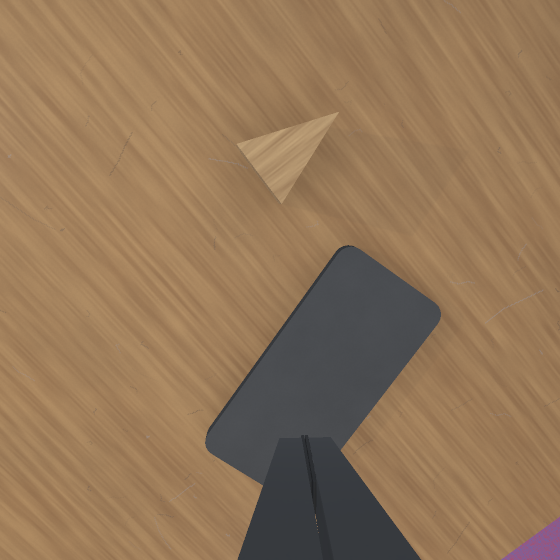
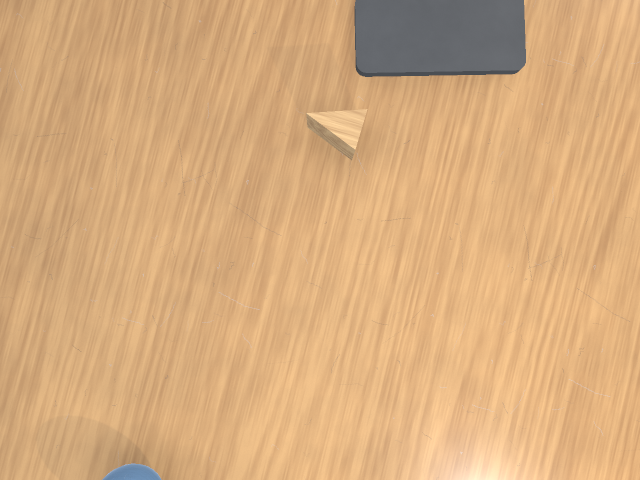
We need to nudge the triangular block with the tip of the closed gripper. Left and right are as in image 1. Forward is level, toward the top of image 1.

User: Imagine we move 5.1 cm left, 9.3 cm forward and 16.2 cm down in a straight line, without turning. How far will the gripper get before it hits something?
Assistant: About 18.0 cm
